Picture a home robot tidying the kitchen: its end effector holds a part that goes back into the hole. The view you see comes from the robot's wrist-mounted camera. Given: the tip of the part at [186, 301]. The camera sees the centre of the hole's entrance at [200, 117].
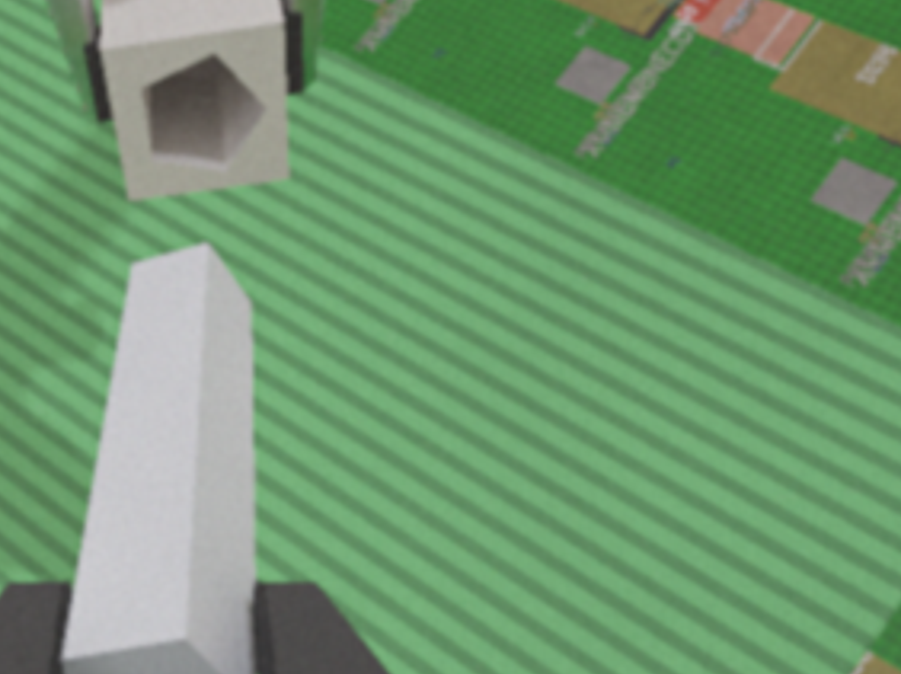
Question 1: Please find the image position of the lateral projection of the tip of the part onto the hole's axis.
[214, 266]
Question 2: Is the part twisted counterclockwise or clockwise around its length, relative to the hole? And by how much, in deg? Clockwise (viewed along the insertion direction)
7° clockwise
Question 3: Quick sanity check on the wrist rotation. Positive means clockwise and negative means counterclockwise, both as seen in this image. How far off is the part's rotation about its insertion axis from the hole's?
7°
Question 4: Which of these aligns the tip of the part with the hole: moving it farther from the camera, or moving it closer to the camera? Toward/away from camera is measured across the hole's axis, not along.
closer
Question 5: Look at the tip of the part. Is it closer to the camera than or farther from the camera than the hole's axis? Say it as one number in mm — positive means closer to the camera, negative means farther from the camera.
-7.9
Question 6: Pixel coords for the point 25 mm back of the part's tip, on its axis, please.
[180, 367]
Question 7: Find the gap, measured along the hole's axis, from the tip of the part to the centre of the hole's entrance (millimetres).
54.4
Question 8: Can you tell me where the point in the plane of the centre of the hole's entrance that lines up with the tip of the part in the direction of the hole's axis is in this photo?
[176, 151]
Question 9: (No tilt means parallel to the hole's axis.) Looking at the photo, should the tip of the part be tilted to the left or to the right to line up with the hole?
To the left.
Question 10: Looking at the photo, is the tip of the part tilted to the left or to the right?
To the right.
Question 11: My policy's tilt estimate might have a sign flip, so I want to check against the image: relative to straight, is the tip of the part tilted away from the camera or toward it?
The tip is tilted away from the camera.
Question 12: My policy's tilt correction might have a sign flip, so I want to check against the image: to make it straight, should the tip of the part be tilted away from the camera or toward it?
The tip should be tilted toward the camera.
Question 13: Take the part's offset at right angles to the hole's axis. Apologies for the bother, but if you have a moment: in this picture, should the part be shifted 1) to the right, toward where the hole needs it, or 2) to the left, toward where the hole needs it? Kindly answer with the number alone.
1
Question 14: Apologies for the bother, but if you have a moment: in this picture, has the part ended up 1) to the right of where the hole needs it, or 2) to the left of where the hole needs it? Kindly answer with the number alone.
2
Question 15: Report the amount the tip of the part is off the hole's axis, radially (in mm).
10.1
